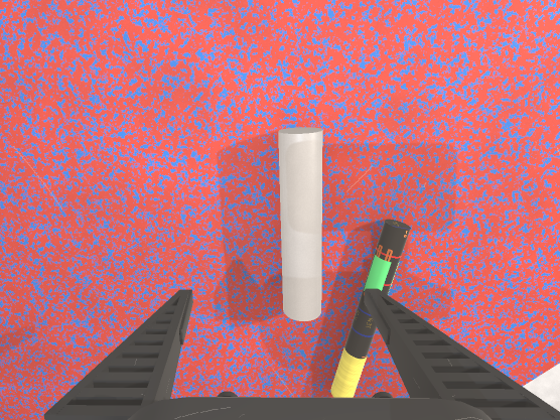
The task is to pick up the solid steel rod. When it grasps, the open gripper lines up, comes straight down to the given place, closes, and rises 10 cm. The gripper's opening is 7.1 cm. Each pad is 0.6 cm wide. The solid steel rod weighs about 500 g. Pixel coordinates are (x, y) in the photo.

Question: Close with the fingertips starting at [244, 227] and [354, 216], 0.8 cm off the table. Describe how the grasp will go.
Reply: It's held firmly, and lifts cleanly.
